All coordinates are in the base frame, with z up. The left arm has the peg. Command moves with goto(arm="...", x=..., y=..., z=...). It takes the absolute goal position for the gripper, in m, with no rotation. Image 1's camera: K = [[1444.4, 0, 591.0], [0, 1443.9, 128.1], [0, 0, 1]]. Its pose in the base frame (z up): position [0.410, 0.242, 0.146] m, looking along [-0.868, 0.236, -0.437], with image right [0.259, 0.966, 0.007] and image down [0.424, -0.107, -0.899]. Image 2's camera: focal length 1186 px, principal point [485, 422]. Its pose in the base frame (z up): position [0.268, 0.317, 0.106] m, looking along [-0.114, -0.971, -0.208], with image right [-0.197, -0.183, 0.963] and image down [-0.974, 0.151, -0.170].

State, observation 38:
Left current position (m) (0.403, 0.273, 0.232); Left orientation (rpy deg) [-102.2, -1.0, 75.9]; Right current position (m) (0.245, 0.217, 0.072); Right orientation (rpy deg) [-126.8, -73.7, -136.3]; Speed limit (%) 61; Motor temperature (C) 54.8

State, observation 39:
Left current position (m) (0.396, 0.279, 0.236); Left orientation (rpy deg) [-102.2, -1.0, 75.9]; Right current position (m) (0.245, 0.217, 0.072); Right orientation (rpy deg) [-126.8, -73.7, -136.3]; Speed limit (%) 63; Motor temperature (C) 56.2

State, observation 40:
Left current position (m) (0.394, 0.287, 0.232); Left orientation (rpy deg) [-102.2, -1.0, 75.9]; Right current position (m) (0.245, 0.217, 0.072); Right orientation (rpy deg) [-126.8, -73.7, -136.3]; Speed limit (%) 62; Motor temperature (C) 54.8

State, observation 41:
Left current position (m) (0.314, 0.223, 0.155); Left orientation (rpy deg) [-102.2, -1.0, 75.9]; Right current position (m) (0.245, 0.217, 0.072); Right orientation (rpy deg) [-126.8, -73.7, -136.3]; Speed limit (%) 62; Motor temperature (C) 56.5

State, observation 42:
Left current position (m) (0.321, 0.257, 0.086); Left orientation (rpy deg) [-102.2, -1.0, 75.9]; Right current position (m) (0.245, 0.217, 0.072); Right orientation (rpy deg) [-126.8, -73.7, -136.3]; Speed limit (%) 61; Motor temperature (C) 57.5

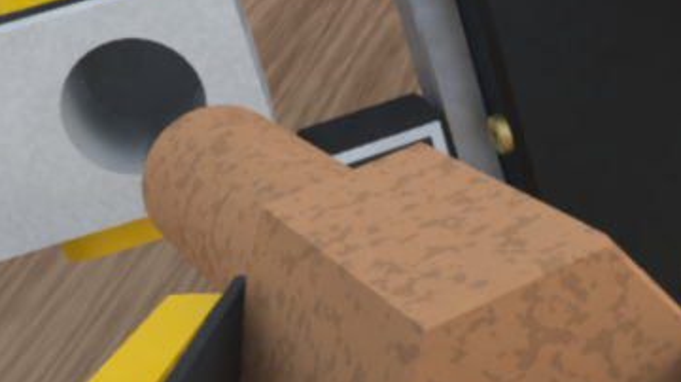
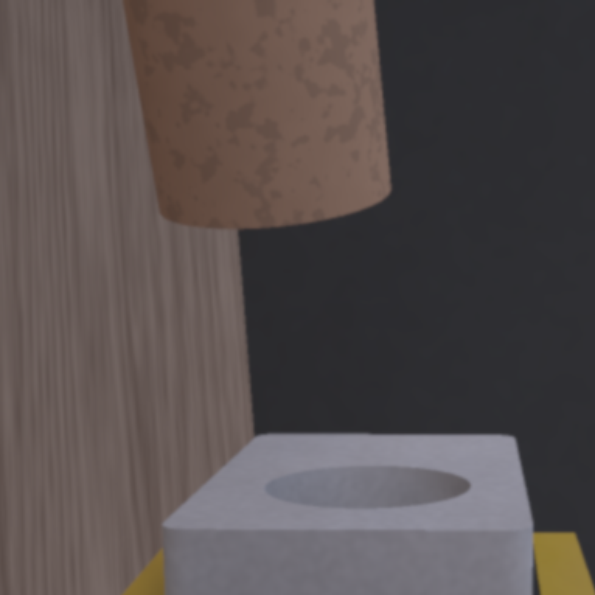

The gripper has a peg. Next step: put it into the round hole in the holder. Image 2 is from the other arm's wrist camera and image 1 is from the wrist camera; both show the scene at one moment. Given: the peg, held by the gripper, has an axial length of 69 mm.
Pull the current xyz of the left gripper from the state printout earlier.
(0.321, 0.257, 0.086)

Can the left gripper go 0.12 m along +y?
goto(arm="left", x=0.321, y=0.377, z=0.086)
